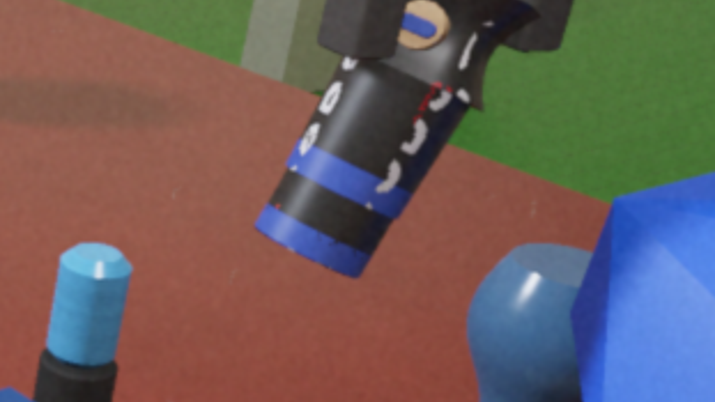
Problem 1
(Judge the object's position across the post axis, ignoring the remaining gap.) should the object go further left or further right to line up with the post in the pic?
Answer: further left
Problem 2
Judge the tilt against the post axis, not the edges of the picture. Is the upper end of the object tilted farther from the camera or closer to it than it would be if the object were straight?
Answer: farther
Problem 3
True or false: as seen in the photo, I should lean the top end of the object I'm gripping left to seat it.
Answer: True
